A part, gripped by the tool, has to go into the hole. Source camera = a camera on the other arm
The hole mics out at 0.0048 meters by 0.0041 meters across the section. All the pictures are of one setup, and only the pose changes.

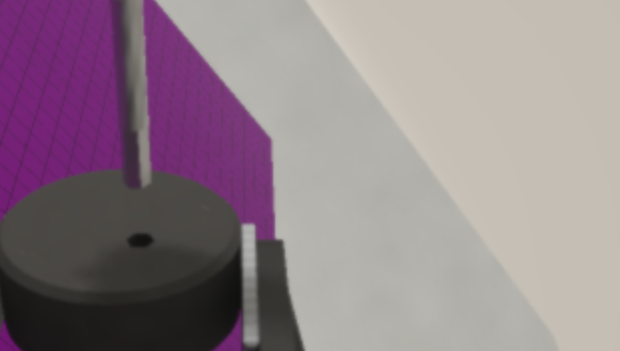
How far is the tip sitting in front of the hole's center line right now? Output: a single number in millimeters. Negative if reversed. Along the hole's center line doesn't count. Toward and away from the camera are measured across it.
0.0

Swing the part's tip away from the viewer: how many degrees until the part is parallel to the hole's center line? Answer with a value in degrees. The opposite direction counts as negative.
0

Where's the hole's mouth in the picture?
[140, 240]

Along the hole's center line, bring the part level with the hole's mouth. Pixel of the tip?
[140, 240]

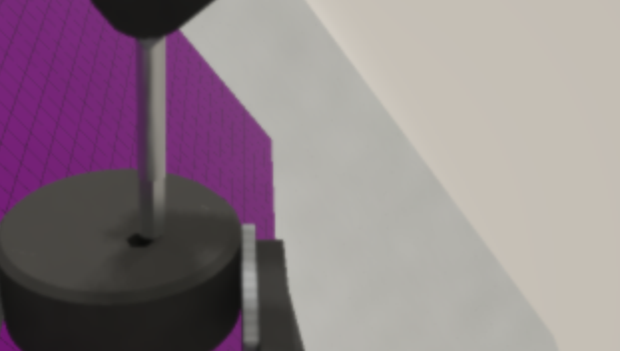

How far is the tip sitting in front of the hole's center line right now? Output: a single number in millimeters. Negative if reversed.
-0.9

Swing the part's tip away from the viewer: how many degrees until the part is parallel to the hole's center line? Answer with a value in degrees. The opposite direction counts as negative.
8

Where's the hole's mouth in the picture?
[140, 240]

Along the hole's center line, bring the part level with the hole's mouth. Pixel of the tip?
[151, 236]

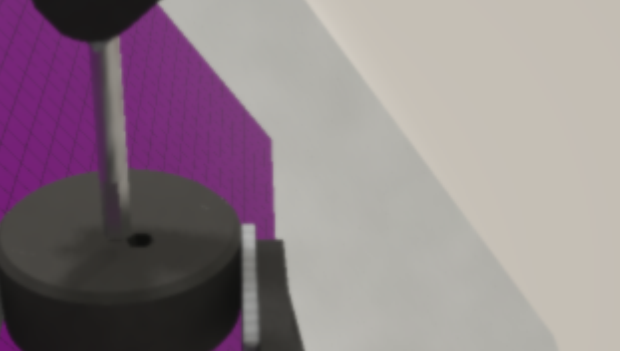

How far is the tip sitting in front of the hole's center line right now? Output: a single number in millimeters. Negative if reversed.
1.1

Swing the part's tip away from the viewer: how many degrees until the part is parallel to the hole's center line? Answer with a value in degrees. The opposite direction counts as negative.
6

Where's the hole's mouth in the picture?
[140, 240]

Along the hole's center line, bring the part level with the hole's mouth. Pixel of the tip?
[118, 245]

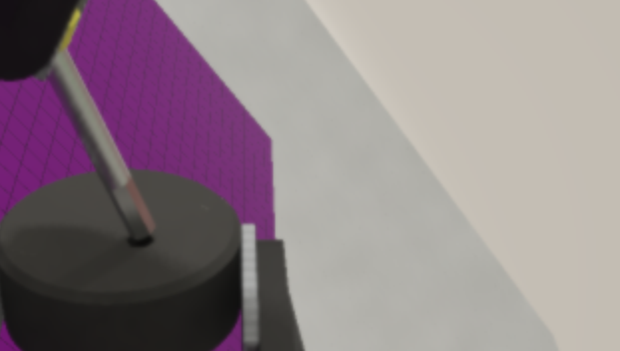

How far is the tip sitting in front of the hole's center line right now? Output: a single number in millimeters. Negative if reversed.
-0.8

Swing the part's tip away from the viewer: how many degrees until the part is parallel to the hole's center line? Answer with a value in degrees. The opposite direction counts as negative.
3

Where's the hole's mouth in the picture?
[140, 240]

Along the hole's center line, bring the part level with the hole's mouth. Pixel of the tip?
[144, 237]

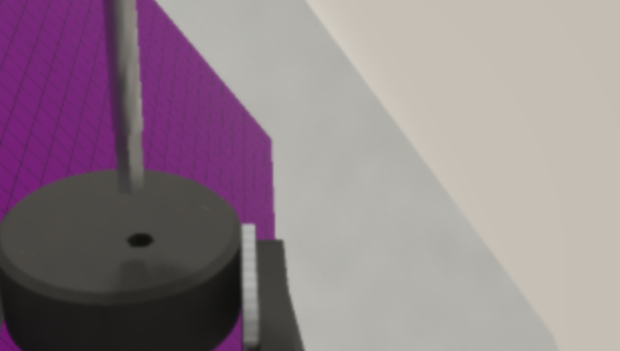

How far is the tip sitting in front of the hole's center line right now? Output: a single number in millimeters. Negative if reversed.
3.6

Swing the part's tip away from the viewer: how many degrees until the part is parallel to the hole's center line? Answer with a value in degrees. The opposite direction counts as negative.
0

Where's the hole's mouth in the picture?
[140, 240]

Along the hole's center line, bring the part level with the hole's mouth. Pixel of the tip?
[135, 252]

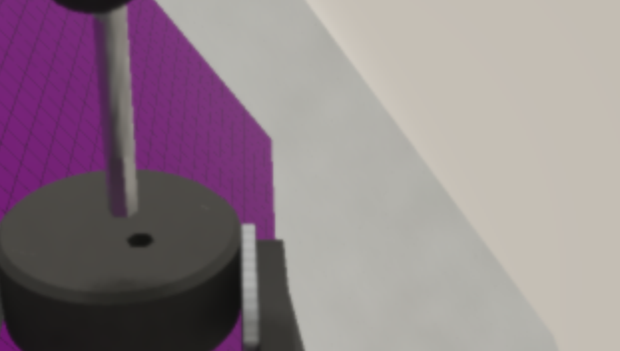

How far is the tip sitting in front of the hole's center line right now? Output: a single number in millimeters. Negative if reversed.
9.1

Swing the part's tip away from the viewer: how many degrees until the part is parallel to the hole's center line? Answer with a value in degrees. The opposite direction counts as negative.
0

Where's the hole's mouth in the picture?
[140, 240]

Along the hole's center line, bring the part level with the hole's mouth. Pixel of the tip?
[127, 273]

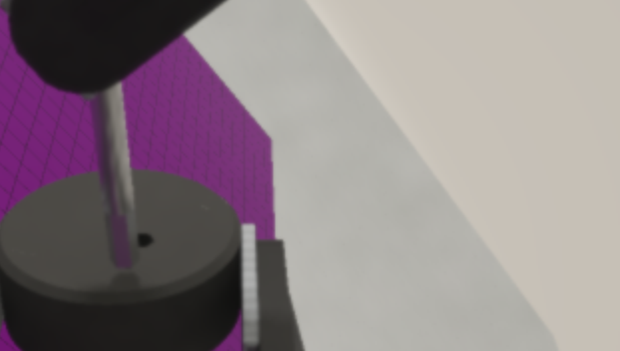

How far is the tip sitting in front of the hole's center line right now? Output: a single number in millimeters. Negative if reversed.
9.9

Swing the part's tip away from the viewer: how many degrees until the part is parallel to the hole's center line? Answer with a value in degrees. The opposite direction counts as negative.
-4

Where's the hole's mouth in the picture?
[140, 240]

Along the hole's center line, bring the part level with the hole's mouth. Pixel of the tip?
[126, 276]

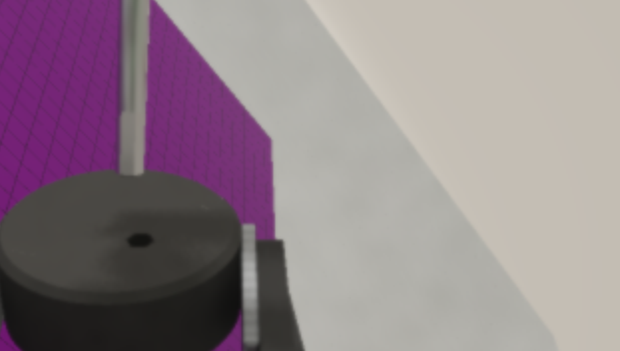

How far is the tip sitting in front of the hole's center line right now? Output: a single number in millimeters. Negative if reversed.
-0.6

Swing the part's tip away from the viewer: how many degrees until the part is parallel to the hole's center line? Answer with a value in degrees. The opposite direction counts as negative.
14

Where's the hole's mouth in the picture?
[140, 240]

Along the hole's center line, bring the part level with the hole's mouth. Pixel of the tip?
[133, 238]
